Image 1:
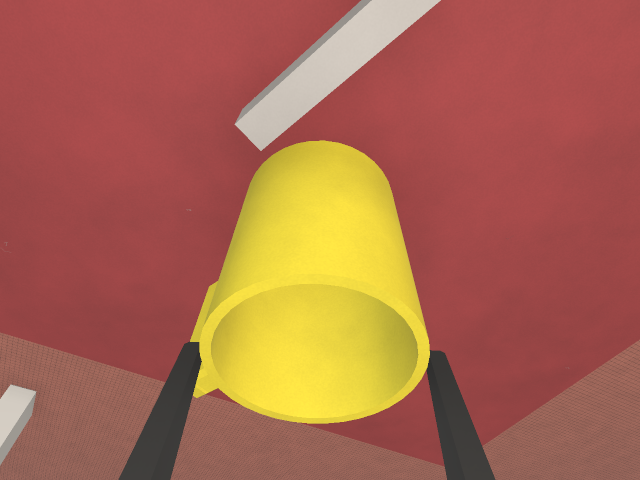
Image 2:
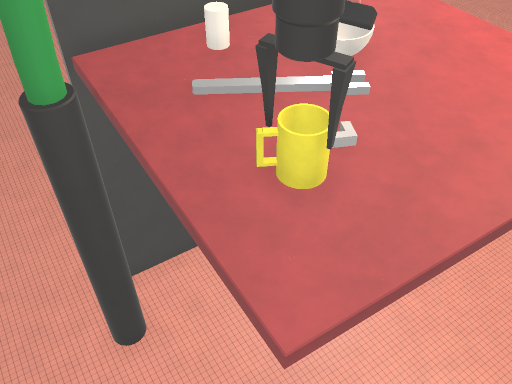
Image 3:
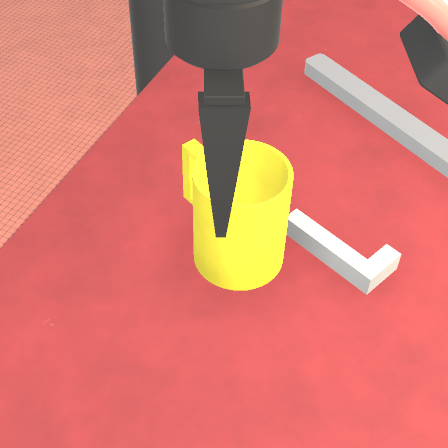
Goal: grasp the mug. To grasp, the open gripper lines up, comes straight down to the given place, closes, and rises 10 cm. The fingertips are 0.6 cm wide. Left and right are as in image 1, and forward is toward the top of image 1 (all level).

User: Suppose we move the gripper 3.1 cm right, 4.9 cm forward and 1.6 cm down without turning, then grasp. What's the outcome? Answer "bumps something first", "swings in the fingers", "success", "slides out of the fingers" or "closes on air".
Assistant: bumps something first

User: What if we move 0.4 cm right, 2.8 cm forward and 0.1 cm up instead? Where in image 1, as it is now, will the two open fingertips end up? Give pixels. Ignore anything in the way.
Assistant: (200, 292) and (452, 301)

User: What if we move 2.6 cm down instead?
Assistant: (218, 296) and (414, 303)

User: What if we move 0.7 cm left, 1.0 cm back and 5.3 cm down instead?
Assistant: (219, 273) and (388, 279)

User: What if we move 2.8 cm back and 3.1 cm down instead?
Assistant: (229, 333) and (404, 339)

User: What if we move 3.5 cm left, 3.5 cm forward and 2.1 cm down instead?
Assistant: (103, 235) and (331, 243)

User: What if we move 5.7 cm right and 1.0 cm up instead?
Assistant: (359, 372) and (596, 381)
